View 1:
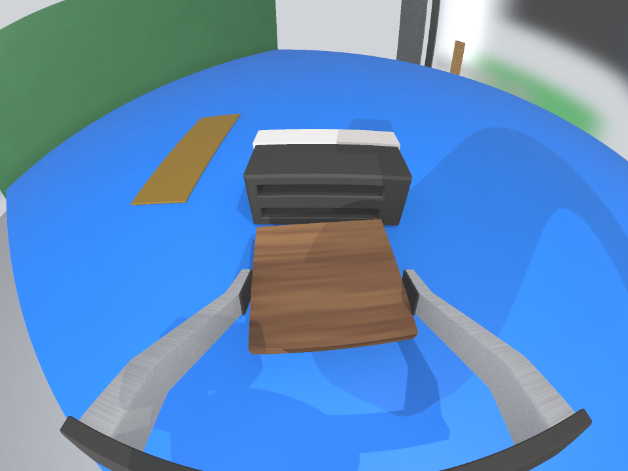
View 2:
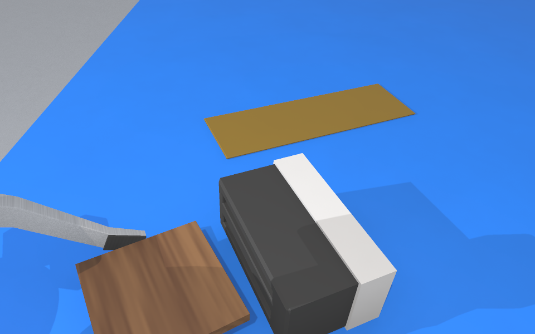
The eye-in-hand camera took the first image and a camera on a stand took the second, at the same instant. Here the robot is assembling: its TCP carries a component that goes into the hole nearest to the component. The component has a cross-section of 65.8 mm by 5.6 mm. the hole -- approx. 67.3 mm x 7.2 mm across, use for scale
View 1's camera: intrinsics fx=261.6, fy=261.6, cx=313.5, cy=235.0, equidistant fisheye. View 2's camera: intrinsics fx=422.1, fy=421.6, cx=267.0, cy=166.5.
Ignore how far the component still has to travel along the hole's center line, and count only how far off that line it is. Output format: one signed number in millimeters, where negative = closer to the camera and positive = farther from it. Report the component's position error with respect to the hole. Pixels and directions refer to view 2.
-2.1
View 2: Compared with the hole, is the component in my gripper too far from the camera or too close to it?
It's too close to the camera.
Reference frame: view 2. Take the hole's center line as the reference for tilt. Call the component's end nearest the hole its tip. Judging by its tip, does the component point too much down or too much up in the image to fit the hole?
up
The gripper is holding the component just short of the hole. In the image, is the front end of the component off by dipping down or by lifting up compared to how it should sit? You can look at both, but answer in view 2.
up
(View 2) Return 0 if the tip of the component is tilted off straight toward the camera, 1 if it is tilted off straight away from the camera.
1
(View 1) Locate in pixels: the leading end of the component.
(319, 226)
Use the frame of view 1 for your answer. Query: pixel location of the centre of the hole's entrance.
(320, 213)
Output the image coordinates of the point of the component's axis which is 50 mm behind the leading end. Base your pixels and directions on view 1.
(331, 313)
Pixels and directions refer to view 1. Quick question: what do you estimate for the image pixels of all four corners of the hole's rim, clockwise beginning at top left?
(260, 208), (379, 209), (377, 218), (262, 217)
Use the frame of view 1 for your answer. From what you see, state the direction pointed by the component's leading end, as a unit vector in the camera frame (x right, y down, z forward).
[-0.08, -0.73, 0.68]
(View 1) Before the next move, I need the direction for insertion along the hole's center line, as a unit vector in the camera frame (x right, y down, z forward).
[0.02, -0.73, 0.68]
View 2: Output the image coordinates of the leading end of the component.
(220, 265)
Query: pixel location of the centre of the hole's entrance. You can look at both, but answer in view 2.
(244, 261)
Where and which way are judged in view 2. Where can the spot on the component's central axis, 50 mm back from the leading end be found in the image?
(123, 306)
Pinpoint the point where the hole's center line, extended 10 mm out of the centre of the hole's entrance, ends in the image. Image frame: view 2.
(226, 267)
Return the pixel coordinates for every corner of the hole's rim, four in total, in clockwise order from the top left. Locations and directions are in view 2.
(222, 214), (270, 310), (269, 318), (223, 222)
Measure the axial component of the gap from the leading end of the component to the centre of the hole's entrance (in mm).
13.1 mm
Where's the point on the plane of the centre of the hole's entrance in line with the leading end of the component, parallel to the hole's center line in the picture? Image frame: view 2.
(243, 258)
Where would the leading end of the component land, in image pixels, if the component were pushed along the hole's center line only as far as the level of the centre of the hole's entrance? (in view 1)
(319, 209)
